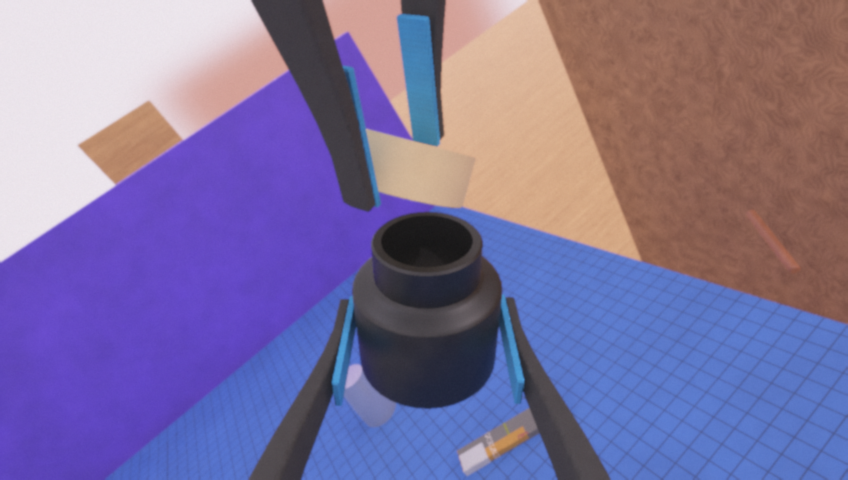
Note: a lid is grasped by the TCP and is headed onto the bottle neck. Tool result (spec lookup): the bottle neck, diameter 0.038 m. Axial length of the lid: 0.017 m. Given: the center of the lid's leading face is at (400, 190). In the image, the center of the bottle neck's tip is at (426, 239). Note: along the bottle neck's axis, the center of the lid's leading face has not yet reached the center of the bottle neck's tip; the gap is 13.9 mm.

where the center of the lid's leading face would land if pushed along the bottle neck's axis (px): (401, 225)
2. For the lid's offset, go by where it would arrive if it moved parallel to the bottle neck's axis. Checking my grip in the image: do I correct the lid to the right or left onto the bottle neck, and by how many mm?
Right, 8.5 mm
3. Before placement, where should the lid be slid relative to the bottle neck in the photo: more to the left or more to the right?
It should be slid more to the right.
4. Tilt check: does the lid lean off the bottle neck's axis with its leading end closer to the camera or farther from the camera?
closer
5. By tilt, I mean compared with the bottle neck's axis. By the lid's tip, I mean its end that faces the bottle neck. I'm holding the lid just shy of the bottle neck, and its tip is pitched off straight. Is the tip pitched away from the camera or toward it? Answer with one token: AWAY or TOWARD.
TOWARD
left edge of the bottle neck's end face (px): (373, 240)
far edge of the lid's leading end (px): (395, 183)
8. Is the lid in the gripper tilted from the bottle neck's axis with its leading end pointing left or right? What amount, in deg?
left, 16°
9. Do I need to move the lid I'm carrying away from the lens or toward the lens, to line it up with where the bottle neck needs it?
I need to move it toward the lens.
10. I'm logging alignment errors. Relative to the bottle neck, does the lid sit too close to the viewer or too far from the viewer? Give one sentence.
It sits too far from the viewer.
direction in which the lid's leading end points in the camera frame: [-0.25, 0.95, 0.17]
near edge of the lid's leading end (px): (406, 199)
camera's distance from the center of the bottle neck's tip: 16.5 cm
